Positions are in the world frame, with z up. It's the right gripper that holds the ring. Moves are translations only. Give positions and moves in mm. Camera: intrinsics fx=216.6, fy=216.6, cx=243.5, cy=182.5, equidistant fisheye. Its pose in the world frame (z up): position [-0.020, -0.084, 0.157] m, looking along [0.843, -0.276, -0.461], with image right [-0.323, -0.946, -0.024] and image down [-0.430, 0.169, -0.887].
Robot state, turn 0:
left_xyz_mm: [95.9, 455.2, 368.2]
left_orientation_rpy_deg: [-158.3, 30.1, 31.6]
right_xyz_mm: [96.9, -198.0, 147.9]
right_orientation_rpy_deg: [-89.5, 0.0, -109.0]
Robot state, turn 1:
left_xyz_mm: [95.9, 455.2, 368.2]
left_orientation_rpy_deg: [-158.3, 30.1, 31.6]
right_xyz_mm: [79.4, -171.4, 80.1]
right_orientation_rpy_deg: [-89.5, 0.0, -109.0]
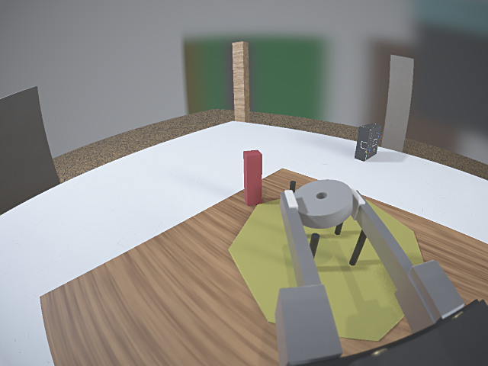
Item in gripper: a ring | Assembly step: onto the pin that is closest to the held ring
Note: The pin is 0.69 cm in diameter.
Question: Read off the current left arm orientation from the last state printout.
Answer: [-158.3, 30.1, 31.6]
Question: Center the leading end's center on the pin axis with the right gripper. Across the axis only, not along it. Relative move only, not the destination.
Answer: [6.3, -3.9, 0.0]
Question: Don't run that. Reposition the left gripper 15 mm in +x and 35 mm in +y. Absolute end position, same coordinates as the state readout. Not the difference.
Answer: [110.9, 490.2, 368.2]
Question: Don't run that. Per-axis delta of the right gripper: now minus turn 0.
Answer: [-17.5, 26.6, -67.8]
